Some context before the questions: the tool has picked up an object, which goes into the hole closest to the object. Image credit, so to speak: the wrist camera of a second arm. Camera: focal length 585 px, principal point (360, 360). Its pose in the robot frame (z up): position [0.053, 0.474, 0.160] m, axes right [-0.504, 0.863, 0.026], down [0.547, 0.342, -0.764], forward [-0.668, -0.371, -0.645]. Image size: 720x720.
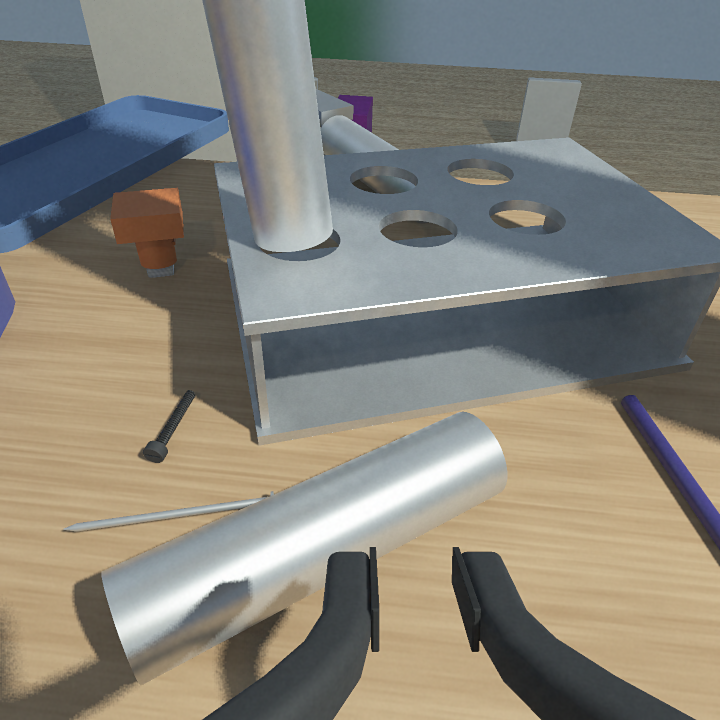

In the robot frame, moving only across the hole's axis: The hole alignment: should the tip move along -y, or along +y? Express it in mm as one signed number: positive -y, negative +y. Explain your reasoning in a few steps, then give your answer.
Move right ≈ 1.9 mm, along [-0.59, 0.80, 0.00]
Move to the far side ≈ -1.0 mm, along [-0.80, -0.59, 0.00]
y: 1.9 × 0.8 + -1.0 × -0.59 = 2.1 mm
Answer: -2.1
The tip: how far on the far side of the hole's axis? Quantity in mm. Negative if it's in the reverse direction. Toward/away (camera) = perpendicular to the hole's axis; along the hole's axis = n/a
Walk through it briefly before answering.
Tip at (293, 233), hole at (299, 239)
Gap along the axis ≈ 2.3 mm
Pushed straight in, it lands at (293, 238)
Its miss has a component of 1.4 px to the far side
Scale that way ≈ 1.33 px/mm
Offset = 1.4 / 1.33 = 1.1 mm
Answer: 1.1
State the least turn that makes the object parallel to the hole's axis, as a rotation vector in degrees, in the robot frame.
[-6, -2, 0]
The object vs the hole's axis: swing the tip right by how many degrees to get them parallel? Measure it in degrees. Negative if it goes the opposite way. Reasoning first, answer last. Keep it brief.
Tip at (293, 233)
50 mm back along its center line: (268, 86)
If it were straight, that would be at (285, 87)
The difference has a component of 17.4 px left
At about 3.25 px/mm, that's 17.4 / 3.25 = 5.4 mm
Its back end leans asin(5.4 / 50) = 6° that way, so its tip points right
Answer: -6
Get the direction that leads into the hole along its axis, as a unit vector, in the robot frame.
[0.00, 0.00, -1.00]
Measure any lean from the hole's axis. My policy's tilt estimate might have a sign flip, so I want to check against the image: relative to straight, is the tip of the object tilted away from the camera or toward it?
The tip is tilted toward the camera.
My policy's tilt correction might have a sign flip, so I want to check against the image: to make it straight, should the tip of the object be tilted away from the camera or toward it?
The tip should be tilted away from the camera.
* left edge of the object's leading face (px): (254, 238)
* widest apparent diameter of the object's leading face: 79 px
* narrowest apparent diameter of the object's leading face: 35 px
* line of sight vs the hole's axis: 61°
